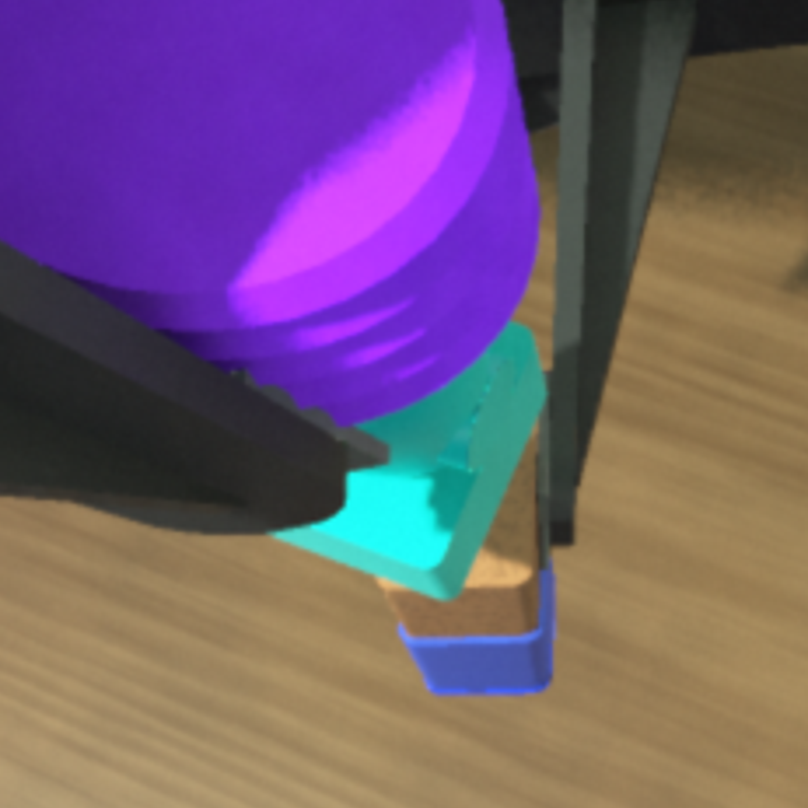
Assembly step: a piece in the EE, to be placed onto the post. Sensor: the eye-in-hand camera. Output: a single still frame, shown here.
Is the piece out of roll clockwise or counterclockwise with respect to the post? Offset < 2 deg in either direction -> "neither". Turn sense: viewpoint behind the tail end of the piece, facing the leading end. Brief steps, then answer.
Across its leading end, its midline runs from (352, 567) to (445, 348)
Matched to the post, that would run from (396, 573) to (401, 344)
So it's rolled about 23° clockwise
Answer: Clockwise
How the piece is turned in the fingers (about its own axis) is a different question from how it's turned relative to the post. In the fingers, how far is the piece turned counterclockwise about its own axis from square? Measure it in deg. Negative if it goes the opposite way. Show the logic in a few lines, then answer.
Across its leading end, its midline runs from (352, 567) to (445, 348)
Square in the fingers, that would run from (396, 573) to (401, 344)
So it's rolled about 23° clockwise
Answer: -23
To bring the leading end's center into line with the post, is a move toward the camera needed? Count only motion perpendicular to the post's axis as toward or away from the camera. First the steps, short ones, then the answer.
Leading end at (398, 459), post at (454, 509)
Gap along the axis ≈ 29.5 mm
Pushed straight on, it lands at (426, 533)
Its miss has a component of 12.5 px toward the camera
Scale that way ≈ 7.57 px/mm
Offset = 12.5 / 7.57 = 1.7 mm
Answer: No
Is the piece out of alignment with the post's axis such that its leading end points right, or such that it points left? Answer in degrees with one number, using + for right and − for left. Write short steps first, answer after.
Leading end at (398, 459)
50 mm back along its center line: (279, 247)
If it were straight, that would be at (320, 247)
The difference has a component of 38.8 px left
At about 13.08 px/mm, that's 38.8 / 13.08 = 3.0 mm
Its tail end leans asin(3.0 / 50) = 3° that way, so its leading end points right
Answer: 3
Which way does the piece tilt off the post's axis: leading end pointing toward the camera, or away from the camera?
Toward
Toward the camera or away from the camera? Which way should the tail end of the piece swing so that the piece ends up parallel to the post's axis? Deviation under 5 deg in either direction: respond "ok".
ok
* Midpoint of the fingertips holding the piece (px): (298, 266)
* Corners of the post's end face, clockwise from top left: (378, 435), (535, 426), (531, 584), (374, 590)
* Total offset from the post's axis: 4.6 mm
